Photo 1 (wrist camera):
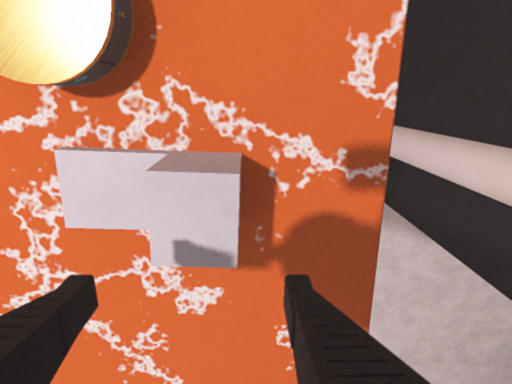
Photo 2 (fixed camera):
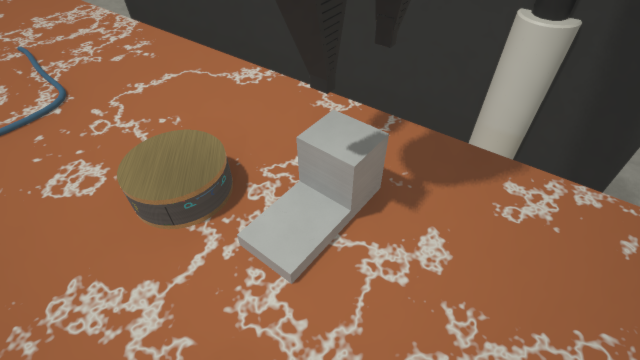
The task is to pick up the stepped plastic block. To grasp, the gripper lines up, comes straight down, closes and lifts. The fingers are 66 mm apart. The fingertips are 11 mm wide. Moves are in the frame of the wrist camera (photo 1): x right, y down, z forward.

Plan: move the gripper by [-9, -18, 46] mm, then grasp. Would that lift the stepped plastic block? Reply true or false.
false
